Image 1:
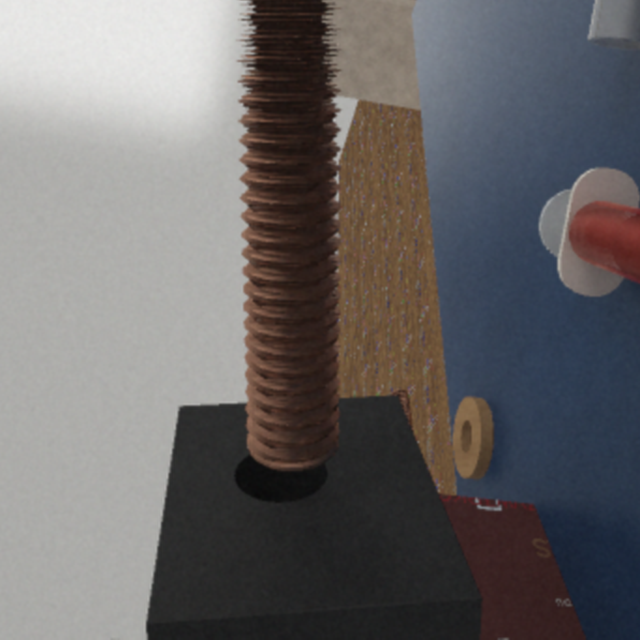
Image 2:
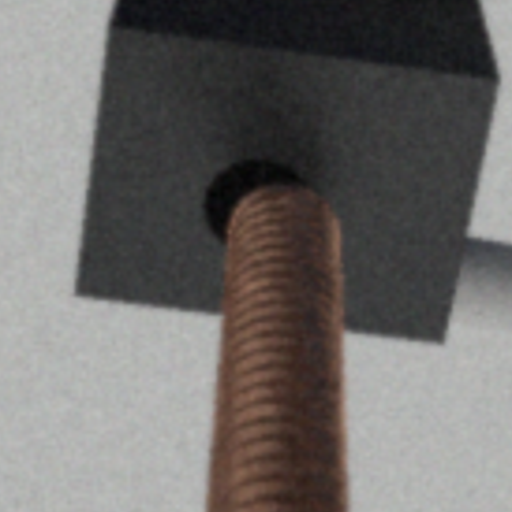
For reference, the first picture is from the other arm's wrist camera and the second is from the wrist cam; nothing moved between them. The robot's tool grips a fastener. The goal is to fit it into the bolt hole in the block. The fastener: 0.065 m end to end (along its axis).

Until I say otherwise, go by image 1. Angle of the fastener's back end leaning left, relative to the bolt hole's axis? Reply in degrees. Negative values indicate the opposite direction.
0.0
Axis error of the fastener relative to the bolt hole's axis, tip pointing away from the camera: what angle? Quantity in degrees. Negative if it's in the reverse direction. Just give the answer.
0.0
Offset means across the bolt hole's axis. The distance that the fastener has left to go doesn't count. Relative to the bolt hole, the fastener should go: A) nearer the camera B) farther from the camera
B
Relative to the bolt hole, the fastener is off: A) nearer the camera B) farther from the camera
A
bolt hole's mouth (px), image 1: (281, 472)
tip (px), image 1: (293, 446)
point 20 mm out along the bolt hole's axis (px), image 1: (278, 302)
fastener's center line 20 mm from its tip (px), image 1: (291, 267)
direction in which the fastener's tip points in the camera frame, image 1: [0.01, 0.97, 0.23]
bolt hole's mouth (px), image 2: (258, 207)
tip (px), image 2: (284, 228)
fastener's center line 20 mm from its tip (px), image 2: (280, 377)
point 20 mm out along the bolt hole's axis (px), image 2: (250, 347)
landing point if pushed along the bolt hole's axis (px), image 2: (285, 199)
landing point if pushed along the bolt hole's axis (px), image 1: (293, 485)
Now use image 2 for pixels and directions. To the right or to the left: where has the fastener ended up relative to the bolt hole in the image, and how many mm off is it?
To the right, 2.5 mm
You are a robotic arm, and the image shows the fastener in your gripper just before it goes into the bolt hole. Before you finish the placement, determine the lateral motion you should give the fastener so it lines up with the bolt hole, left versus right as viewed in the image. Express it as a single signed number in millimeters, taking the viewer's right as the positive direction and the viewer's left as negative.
-2.5 mm
